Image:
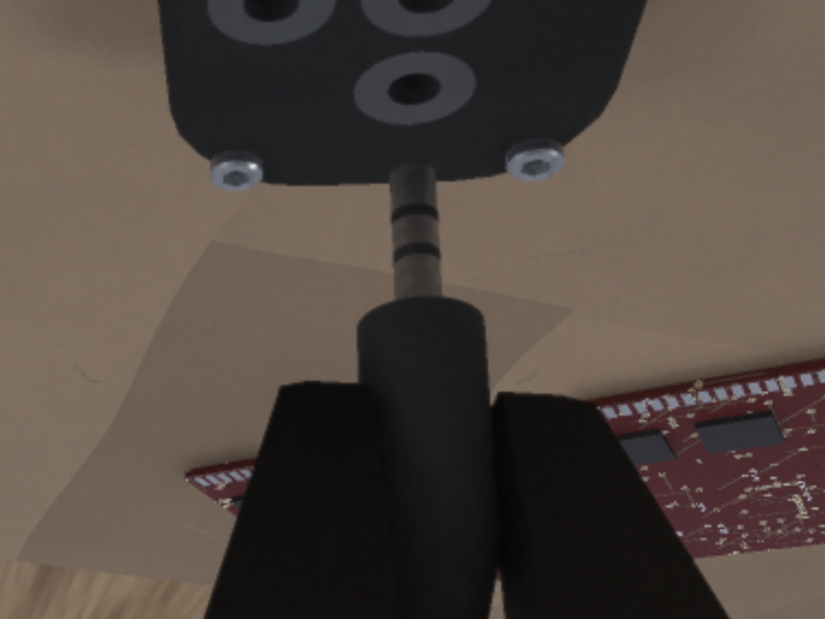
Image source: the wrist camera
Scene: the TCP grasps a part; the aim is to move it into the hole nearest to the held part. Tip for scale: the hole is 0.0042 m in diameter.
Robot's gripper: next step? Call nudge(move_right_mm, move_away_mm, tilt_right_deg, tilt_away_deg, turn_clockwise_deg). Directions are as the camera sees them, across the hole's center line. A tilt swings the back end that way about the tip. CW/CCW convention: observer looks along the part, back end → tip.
nudge(0.4, 0.3, 0, 1, 0)
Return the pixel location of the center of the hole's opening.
(414, 88)
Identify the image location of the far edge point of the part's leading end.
(412, 179)
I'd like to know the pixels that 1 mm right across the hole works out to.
13.0
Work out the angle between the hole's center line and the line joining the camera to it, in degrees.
54°
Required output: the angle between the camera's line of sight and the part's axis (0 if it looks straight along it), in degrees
56°
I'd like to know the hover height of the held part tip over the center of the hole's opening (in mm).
7.9 mm
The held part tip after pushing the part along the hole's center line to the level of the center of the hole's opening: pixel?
(408, 86)
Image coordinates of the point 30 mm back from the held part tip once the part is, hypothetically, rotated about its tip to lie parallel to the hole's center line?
(426, 529)
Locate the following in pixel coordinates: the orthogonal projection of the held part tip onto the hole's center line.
(417, 172)
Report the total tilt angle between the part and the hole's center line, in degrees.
1°
